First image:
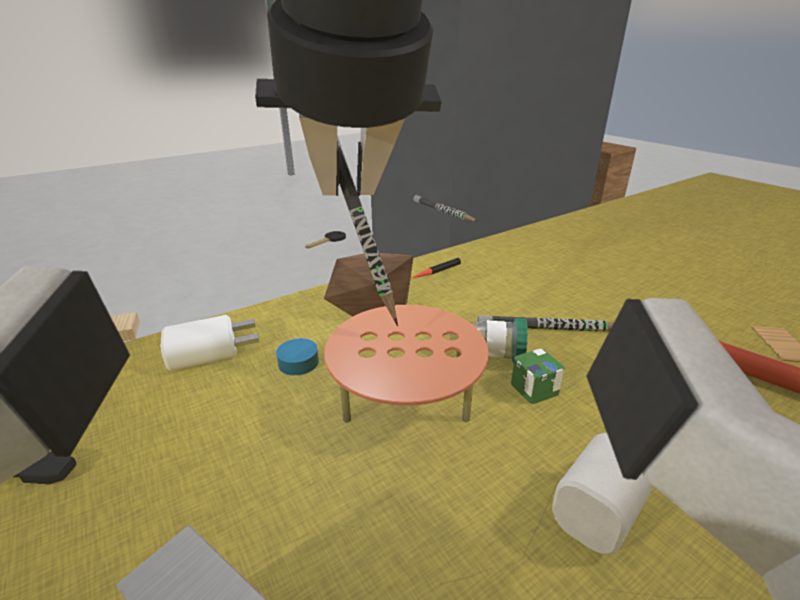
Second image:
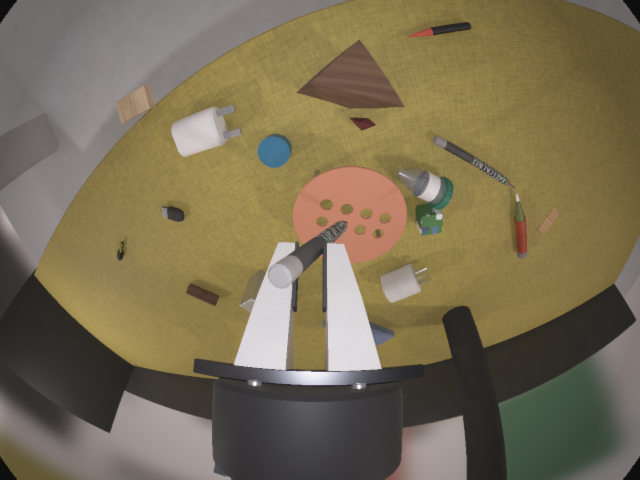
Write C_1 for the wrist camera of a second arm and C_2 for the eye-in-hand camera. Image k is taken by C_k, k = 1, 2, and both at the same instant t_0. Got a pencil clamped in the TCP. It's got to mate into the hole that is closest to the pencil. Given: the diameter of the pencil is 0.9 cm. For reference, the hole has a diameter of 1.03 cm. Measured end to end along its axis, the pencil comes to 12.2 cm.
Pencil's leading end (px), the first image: (397, 326)
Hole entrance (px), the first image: (396, 335)
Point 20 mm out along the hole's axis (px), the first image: (395, 308)
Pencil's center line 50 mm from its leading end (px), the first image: (370, 248)
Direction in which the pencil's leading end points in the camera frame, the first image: [0.33, 0.93, 0.14]
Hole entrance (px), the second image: (346, 209)
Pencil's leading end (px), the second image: (347, 221)
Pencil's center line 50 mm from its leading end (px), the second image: (331, 234)
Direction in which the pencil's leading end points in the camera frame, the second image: [0.29, -0.22, 0.93]
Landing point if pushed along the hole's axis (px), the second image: (346, 214)
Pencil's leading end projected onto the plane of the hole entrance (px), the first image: (397, 340)
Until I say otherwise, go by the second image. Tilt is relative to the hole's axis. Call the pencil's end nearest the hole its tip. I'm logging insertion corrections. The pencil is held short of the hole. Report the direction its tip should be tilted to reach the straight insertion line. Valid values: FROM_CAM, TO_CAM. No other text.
TO_CAM
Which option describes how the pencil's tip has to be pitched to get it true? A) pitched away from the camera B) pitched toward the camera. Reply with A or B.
B
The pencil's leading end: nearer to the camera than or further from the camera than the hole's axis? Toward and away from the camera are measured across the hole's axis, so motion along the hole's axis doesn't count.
Further
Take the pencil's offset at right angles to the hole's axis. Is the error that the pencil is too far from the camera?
Yes
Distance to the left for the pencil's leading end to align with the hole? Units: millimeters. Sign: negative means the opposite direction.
-0.6
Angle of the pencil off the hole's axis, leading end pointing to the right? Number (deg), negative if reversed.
11.1
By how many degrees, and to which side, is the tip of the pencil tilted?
11.1° to the right
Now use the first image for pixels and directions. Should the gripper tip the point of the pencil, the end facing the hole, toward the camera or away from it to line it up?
Away from it
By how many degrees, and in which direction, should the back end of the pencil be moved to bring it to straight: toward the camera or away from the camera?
21.5°, toward the camera
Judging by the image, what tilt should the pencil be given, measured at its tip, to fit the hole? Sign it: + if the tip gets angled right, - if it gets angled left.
-18.5°
